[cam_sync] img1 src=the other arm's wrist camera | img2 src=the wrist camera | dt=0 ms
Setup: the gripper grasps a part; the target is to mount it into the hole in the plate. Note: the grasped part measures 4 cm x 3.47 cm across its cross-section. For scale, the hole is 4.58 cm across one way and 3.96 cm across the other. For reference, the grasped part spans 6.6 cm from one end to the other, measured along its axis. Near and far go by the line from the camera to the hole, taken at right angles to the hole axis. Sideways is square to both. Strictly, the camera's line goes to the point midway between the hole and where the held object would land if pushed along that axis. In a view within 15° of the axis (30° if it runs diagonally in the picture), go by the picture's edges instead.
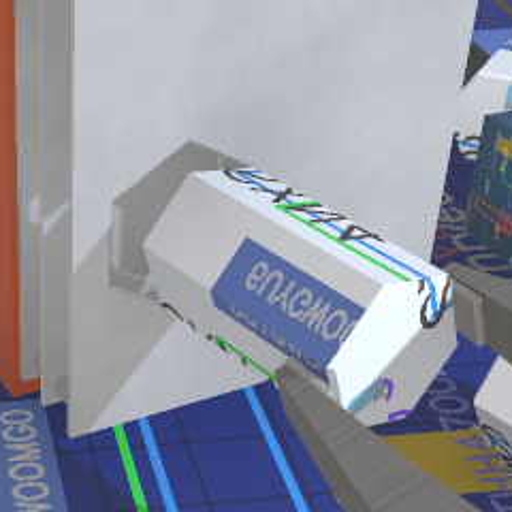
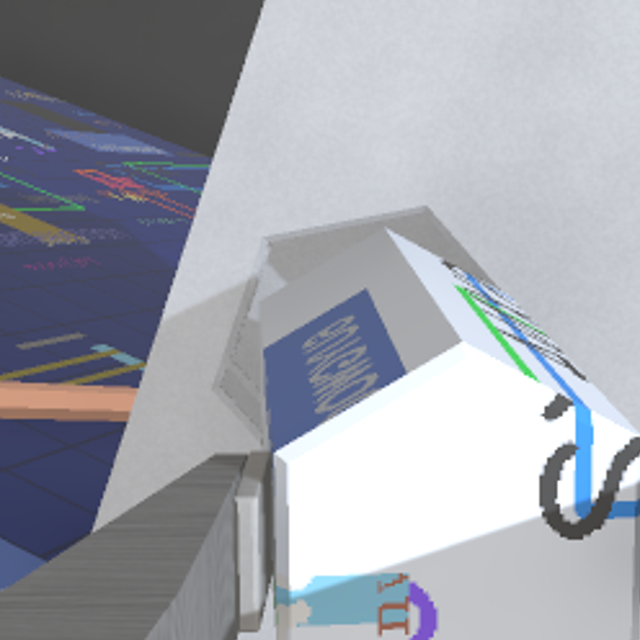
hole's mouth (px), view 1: (183, 229)
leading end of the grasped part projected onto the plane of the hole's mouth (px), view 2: (384, 354)
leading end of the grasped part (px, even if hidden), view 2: (383, 366)
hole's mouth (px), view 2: (372, 359)
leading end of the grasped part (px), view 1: (204, 235)
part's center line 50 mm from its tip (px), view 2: (437, 493)
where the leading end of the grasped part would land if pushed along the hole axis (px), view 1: (189, 223)

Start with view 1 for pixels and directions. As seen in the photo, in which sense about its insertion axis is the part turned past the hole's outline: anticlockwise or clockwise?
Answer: anticlockwise

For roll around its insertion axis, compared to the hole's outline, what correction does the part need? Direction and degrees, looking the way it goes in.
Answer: Clockwise 19°
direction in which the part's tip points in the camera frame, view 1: [-0.54, -0.47, 0.70]

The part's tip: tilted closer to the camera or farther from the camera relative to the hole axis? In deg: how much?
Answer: closer, 5 deg

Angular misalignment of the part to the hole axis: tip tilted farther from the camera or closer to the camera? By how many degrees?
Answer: closer, 5 deg

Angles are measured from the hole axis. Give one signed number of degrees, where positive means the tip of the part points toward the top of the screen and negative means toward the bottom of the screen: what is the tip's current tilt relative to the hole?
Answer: -5
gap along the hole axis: 7.1 mm
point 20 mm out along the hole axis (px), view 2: (370, 394)
